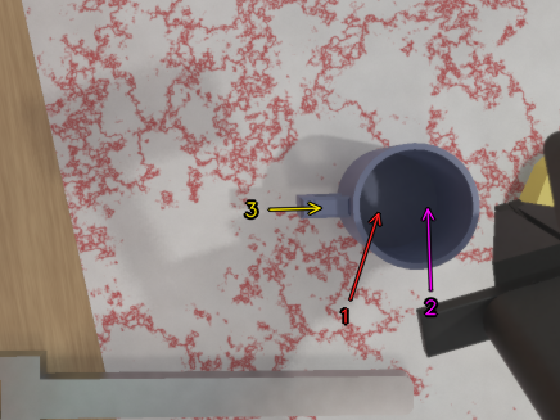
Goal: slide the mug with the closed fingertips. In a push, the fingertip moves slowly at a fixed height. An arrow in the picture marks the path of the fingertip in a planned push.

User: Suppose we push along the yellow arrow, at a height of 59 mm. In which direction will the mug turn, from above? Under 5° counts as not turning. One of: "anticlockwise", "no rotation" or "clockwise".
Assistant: no rotation
